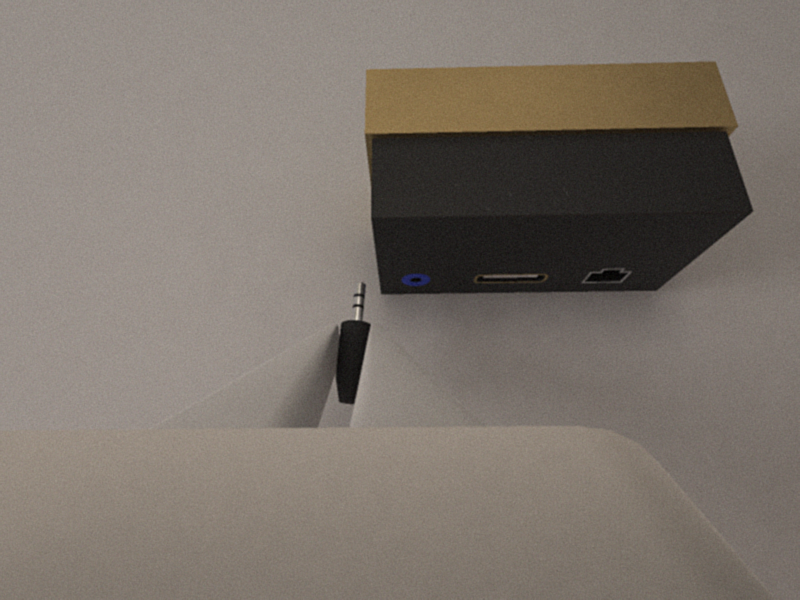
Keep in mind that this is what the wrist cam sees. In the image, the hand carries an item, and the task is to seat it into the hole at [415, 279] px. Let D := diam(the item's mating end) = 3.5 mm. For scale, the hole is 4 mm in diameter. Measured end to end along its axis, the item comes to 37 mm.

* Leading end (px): (360, 283)
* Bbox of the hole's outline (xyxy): [410, 277, 421, 282]
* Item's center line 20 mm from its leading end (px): (354, 344)
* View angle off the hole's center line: 65.1°
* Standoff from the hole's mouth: 6.2 mm
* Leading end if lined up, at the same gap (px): (416, 296)
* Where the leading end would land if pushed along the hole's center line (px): (360, 265)
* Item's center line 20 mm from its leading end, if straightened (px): (359, 344)

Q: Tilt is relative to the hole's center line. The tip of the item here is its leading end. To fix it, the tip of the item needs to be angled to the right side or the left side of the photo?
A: It needs to be angled to the left side.

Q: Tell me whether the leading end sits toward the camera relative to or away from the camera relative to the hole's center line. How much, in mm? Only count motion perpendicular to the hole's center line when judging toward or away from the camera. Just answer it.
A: 10.7 mm toward

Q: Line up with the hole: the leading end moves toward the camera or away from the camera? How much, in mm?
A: 10.7 mm away
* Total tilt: 3.4°
